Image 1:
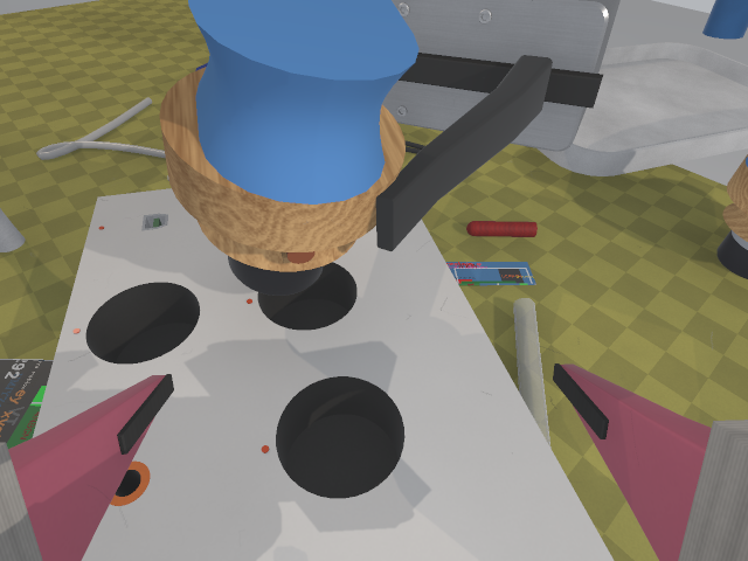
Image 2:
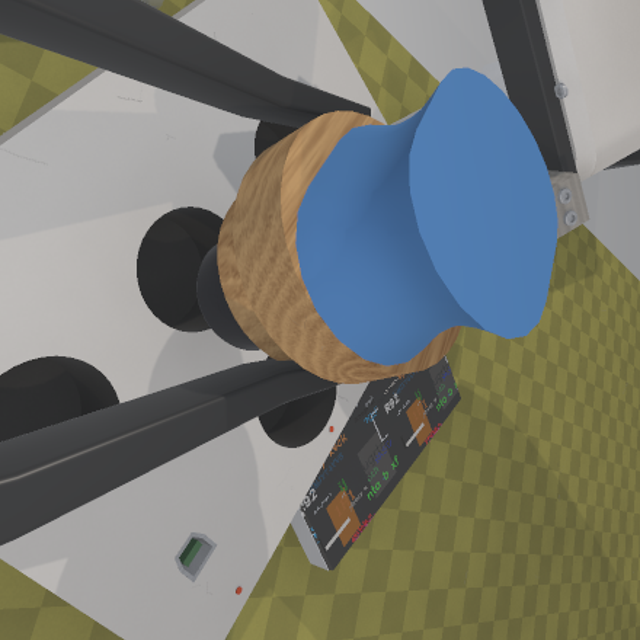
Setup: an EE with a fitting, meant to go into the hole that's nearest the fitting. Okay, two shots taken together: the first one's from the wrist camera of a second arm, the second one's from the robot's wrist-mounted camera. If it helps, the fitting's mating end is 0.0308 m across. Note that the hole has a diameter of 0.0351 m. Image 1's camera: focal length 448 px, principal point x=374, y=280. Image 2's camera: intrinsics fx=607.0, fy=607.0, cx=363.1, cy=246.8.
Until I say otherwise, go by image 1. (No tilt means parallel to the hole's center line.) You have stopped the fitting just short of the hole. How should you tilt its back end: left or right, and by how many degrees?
Left, 10°
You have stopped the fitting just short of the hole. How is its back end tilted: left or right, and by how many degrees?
Right, 10°
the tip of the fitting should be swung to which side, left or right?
right
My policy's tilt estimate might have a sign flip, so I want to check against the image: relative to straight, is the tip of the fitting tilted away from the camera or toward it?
The tip is tilted away from the camera.
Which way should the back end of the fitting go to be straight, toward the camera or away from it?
Away from the camera, by 8°.
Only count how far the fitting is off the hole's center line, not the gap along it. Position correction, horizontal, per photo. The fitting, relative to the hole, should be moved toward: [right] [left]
Right
